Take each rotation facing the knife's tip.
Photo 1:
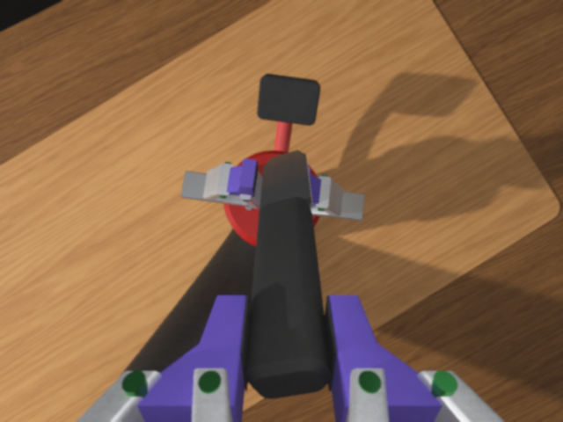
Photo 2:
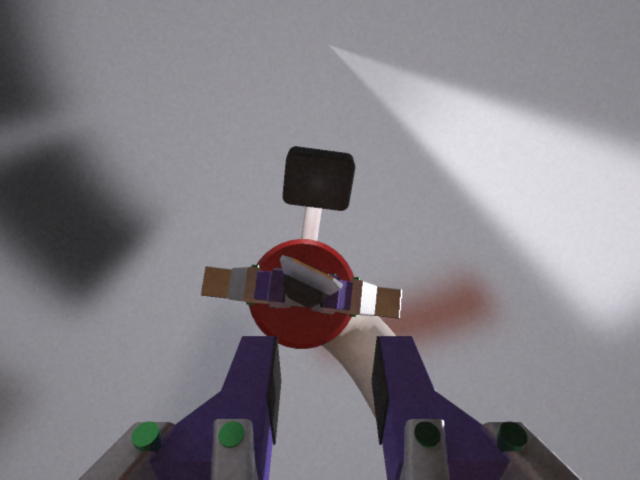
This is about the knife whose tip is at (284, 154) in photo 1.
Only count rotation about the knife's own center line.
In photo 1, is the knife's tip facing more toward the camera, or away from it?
away

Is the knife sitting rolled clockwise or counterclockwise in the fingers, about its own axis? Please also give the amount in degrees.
clockwise, 19°

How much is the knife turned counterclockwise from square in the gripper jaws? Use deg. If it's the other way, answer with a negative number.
-19
